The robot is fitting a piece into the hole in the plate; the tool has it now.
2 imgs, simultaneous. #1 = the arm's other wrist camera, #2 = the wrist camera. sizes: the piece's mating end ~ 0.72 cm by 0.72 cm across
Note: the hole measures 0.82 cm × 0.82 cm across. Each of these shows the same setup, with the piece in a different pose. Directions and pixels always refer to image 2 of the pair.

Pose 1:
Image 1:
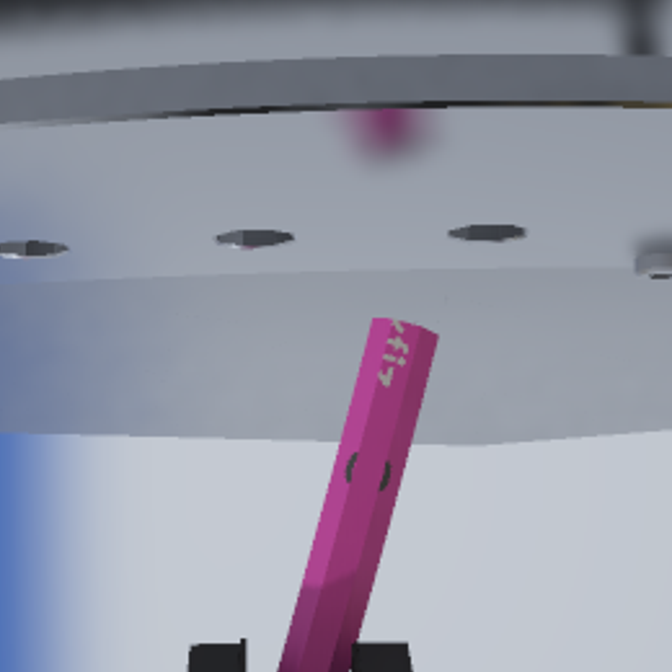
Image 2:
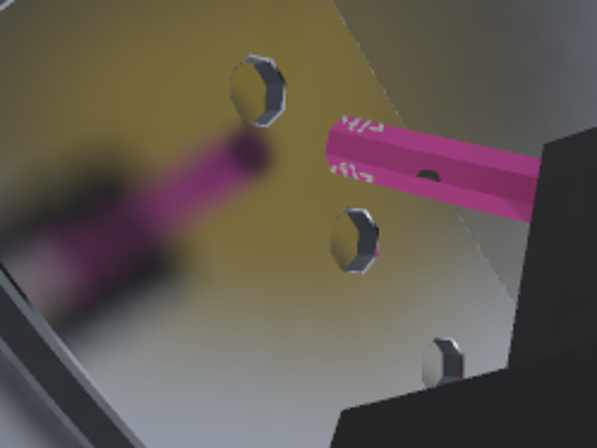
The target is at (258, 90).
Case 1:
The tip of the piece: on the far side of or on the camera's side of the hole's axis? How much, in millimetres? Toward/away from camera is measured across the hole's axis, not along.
4.9 mm to the far side

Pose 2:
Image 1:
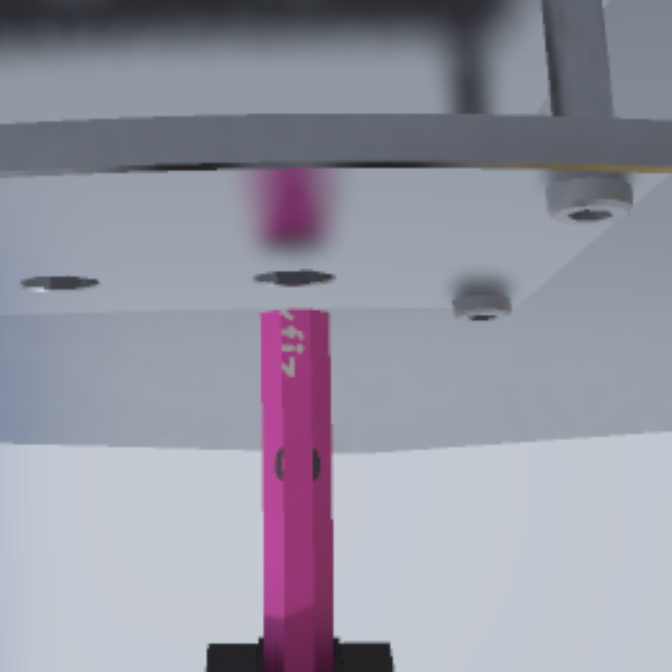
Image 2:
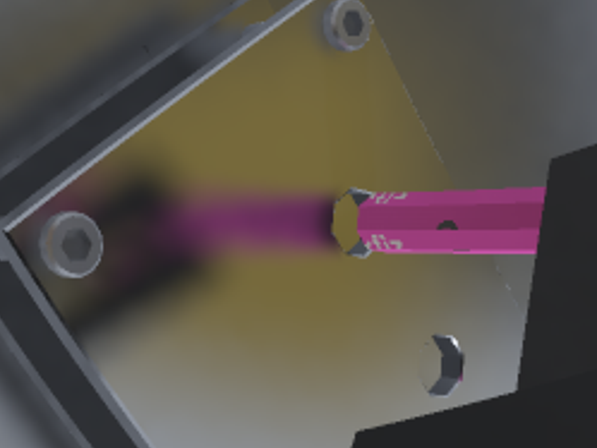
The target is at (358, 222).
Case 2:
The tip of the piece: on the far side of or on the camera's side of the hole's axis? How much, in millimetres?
0.0 mm

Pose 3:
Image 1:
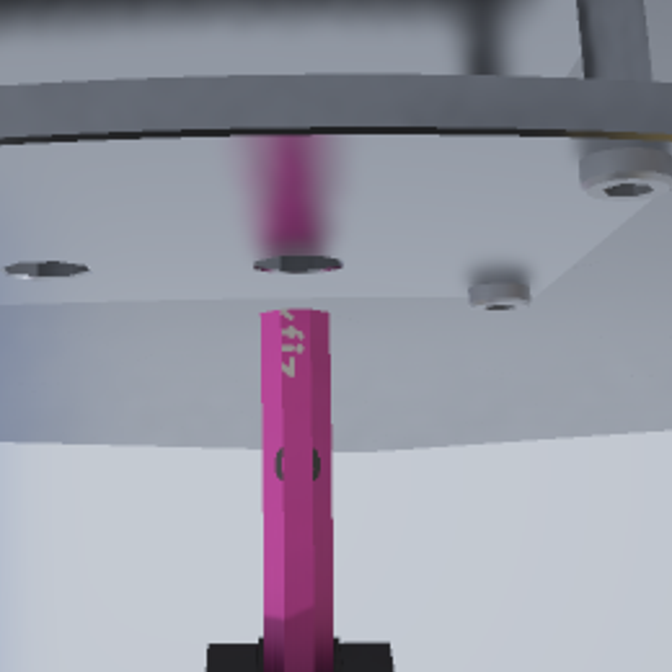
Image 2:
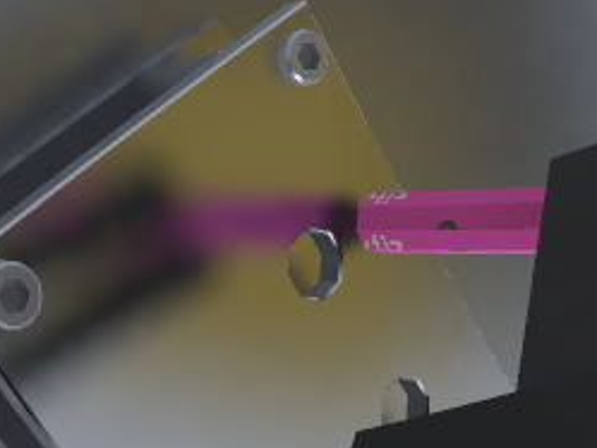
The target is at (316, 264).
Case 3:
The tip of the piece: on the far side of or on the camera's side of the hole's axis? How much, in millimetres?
7.5 mm to the far side
